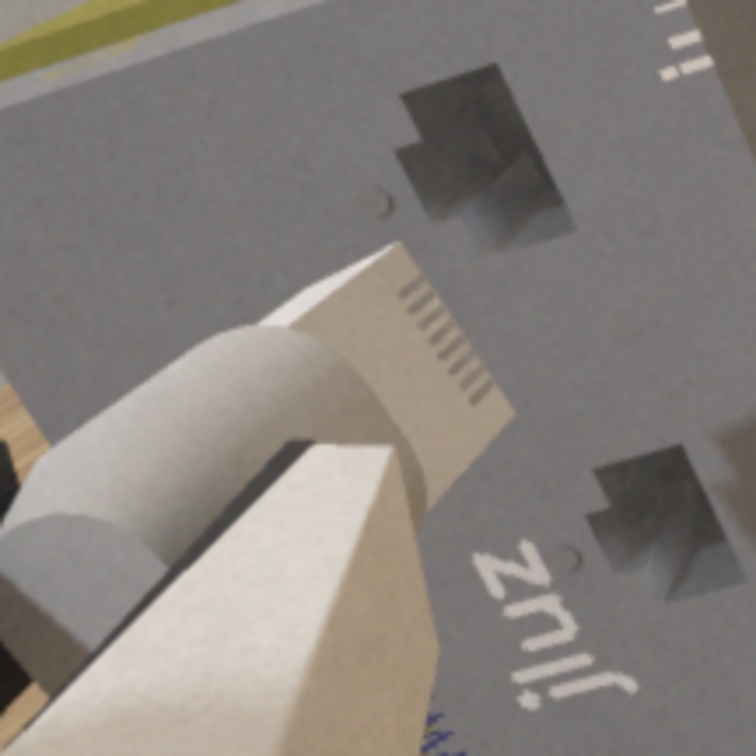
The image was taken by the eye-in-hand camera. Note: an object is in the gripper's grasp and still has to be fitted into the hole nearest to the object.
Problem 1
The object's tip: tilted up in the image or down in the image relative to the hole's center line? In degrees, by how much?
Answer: down, 4°

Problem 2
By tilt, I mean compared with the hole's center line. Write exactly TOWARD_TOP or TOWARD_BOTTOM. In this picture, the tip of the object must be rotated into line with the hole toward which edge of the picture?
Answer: TOWARD_TOP

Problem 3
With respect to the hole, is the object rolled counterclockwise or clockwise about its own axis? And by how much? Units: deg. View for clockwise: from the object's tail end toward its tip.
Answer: counterclockwise, 9°

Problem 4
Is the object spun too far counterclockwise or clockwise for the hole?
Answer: Counterclockwise

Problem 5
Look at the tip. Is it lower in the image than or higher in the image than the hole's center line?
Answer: lower

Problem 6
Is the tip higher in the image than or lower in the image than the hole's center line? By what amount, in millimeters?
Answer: lower, 3.8 mm
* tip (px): (414, 350)
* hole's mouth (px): (490, 163)
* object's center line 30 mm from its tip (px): (153, 583)
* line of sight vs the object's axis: 30°
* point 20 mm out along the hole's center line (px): (382, 272)
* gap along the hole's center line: 22.7 mm
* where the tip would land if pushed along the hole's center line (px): (529, 217)
